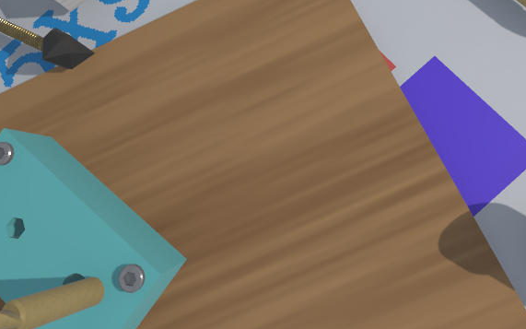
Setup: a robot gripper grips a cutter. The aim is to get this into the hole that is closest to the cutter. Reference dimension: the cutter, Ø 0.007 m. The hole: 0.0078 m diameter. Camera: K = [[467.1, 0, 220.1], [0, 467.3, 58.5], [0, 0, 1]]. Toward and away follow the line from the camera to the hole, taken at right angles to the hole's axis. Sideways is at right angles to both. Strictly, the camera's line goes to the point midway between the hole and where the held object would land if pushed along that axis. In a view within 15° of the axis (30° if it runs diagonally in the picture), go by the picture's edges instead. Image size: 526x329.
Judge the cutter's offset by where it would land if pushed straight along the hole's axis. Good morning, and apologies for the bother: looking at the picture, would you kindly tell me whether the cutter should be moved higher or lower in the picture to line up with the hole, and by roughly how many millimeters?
Higher, by 2.5 mm

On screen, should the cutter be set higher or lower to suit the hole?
higher

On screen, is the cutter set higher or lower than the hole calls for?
lower

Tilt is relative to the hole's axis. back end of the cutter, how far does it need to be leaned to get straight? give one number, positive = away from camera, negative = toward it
-11°

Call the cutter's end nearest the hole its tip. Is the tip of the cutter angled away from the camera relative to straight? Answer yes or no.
no

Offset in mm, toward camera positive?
5.6 mm

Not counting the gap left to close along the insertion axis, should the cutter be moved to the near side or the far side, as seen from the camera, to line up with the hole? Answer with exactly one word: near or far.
far

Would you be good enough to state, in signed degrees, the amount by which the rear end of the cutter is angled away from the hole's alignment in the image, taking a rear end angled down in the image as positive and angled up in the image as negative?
-4°
